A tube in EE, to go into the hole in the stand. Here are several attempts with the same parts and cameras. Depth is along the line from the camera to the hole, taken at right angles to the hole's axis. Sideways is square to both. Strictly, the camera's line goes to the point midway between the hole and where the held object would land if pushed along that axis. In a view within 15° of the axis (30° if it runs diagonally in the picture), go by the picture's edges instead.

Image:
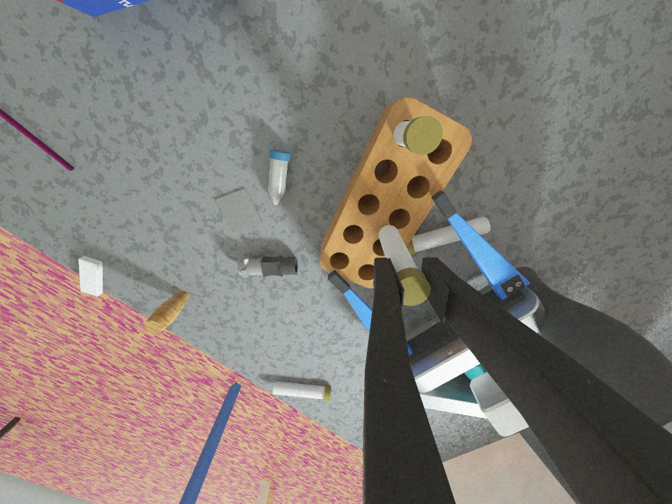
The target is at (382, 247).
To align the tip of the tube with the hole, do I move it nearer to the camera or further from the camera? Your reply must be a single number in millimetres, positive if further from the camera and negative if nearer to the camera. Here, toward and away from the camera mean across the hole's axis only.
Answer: 11.6
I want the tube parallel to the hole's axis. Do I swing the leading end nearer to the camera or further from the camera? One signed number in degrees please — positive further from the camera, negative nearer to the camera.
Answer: 0
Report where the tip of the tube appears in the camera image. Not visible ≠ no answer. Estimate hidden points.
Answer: (388, 233)
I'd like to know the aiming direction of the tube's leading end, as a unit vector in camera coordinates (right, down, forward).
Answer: [0.02, -0.44, 0.90]
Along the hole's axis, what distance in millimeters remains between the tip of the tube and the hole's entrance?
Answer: 3.2 mm

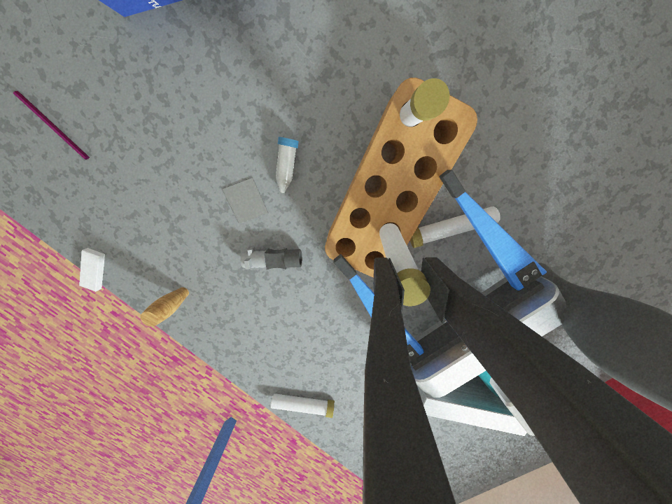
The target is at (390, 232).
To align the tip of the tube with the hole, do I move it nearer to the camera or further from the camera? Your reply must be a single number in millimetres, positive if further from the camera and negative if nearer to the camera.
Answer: 2.1
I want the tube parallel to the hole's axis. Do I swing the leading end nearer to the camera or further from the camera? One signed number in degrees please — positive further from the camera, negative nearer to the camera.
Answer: 7
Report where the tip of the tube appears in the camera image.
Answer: (388, 232)
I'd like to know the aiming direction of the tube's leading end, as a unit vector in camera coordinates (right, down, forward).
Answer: [0.02, -0.46, 0.89]
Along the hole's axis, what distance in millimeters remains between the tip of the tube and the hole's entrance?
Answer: Hard to tell at this size: roughly 0 to 10 mm. A closer look would settle it.
